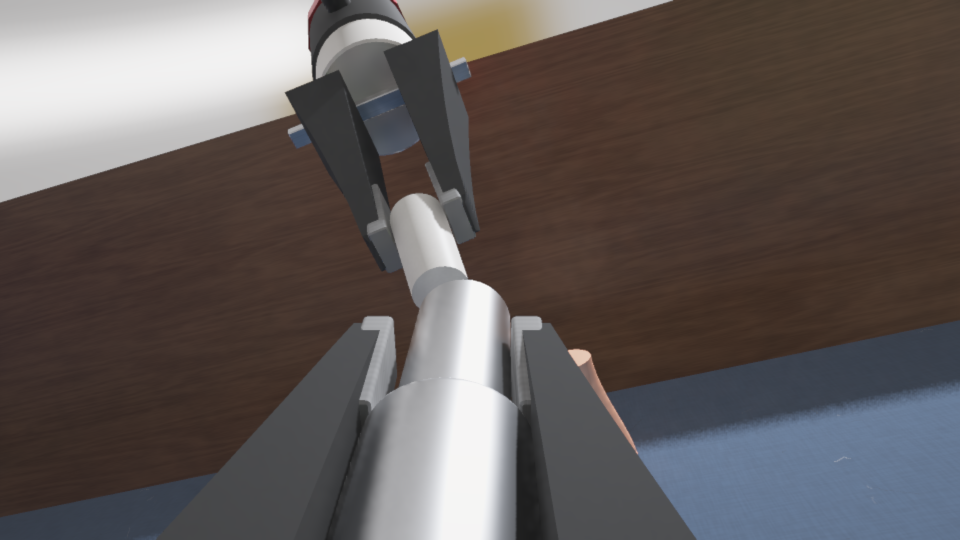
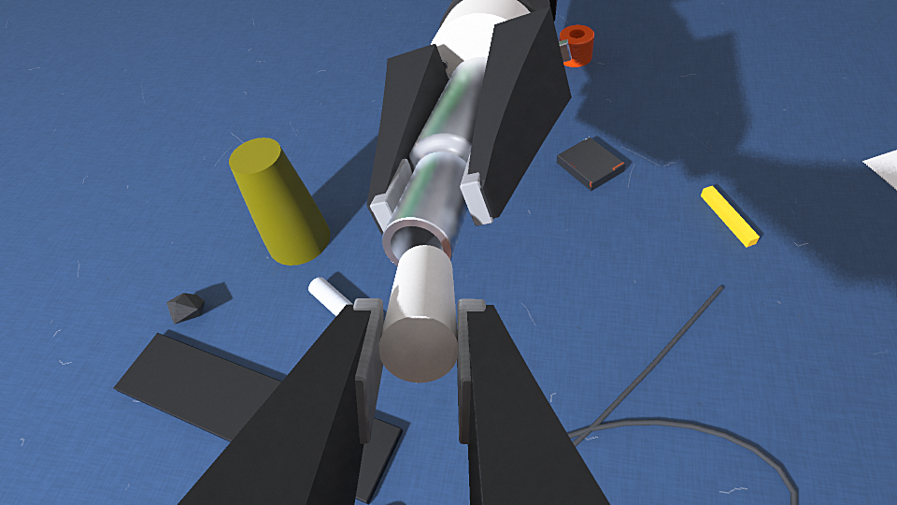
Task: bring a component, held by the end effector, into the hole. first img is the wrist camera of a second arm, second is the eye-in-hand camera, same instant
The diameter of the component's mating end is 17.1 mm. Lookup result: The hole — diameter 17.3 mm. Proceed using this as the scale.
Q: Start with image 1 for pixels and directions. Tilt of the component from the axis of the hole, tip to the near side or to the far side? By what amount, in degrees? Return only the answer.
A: 7 degrees to the far side
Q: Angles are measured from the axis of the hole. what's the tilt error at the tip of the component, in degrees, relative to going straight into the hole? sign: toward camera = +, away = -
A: -7°
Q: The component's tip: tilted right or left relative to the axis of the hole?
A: Right
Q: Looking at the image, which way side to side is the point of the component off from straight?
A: Right
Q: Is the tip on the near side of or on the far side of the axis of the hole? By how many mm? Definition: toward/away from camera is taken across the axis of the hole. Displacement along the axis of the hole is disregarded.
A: 0 mm
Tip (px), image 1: (440, 290)
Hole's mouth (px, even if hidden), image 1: (464, 320)
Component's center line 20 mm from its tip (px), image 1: (428, 251)
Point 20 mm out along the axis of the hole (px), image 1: (468, 285)
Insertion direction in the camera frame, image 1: [-0.04, 0.42, -0.90]
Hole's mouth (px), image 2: (416, 248)
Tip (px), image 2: (425, 270)
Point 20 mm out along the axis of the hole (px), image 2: (399, 290)
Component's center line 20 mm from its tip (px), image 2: (422, 304)
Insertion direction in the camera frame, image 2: [0.21, -0.62, 0.75]
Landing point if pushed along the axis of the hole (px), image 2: (435, 241)
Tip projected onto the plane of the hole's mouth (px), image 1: (435, 315)
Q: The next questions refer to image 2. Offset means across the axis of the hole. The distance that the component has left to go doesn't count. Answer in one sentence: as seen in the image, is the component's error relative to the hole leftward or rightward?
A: Its error is rightward.
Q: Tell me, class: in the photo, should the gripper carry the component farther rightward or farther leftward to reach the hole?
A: It should carry it farther leftward.
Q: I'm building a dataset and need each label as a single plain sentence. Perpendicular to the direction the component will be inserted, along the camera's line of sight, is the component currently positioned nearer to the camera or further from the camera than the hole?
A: It is positioned nearer to the camera.
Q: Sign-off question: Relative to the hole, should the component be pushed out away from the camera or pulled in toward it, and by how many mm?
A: Out away from the camera, 5 mm
